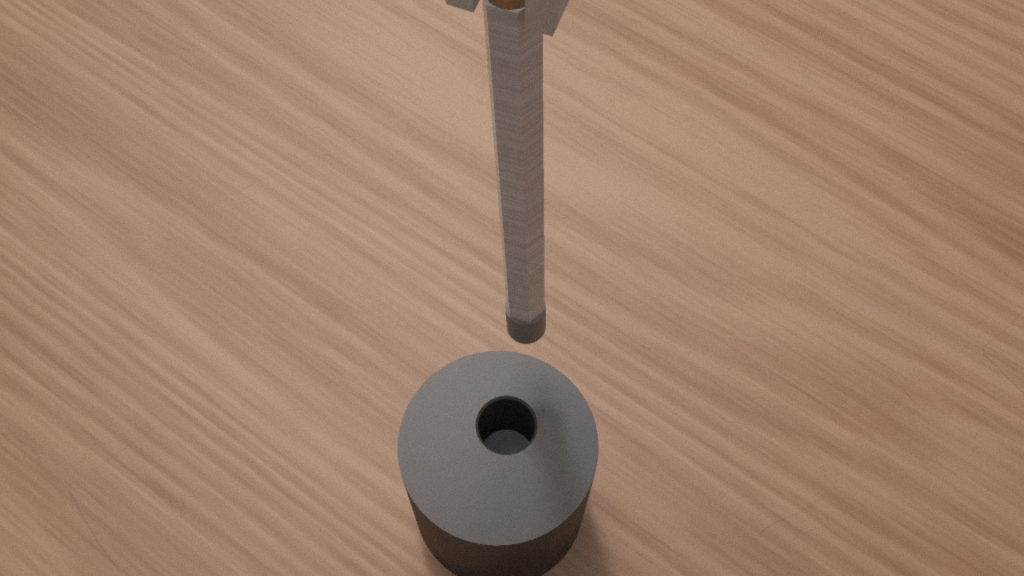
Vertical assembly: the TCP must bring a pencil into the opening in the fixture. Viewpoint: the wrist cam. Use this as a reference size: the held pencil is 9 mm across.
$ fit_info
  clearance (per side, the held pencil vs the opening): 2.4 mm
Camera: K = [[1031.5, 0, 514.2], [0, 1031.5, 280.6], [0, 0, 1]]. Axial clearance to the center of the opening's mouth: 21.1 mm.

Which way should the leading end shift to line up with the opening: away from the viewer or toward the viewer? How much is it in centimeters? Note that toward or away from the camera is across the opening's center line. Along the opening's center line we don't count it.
1.64 cm toward
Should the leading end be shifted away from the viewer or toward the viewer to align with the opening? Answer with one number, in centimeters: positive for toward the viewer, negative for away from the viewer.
1.64
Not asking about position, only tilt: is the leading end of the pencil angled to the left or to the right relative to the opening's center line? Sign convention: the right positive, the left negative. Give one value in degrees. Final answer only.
2
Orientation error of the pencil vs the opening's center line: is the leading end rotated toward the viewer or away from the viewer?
Toward
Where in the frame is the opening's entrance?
[506, 424]
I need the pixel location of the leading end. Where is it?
[526, 328]
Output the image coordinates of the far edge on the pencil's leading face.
[526, 314]
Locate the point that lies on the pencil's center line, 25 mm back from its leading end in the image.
[524, 276]
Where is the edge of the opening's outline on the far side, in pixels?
[507, 397]
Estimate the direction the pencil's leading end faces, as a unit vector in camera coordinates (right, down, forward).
[0.03, 0.47, 0.88]
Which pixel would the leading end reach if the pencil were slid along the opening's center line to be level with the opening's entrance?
[524, 362]
